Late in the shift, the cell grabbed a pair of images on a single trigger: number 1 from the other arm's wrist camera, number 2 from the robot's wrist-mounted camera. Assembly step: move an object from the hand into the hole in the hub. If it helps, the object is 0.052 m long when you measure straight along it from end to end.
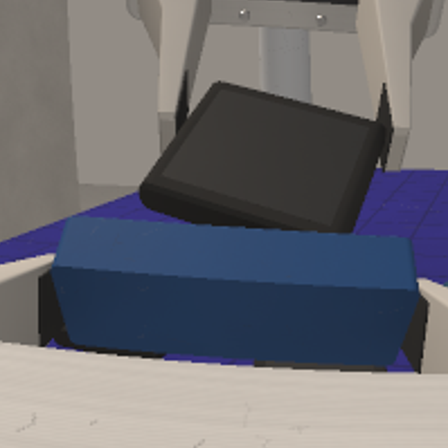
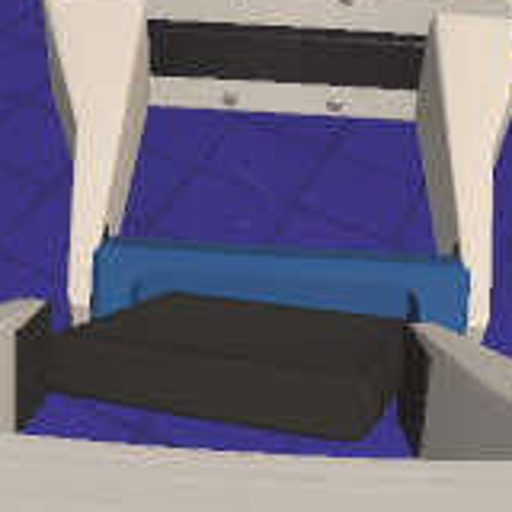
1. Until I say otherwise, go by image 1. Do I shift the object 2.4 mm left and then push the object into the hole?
No. That move goes the wrong way. Tilt the object's tail end 18° left and 2° farther from the camera, pivoting on its leading end. Move the object 2.4 mm right. Then guide it straight in.
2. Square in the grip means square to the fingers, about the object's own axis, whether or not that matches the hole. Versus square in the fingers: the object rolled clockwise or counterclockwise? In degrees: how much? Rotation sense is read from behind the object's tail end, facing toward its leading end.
0°
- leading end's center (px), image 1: (235, 226)
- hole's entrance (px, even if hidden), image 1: (242, 255)
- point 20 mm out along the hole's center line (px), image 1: (247, 199)
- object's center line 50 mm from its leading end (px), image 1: (295, 114)
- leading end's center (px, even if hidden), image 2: (286, 329)
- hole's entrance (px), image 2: (274, 313)
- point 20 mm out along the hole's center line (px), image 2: (275, 336)
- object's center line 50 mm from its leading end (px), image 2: (197, 386)
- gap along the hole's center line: 10.3 mm
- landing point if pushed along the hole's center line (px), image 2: (285, 317)
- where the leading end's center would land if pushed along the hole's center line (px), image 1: (232, 257)
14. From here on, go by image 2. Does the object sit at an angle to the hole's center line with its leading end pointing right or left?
right
